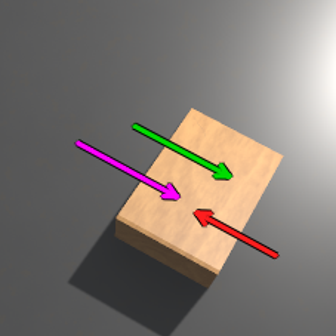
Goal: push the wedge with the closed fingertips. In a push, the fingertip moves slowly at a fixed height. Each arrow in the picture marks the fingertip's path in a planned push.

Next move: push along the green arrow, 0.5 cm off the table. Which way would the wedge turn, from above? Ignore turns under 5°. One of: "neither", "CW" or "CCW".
CW
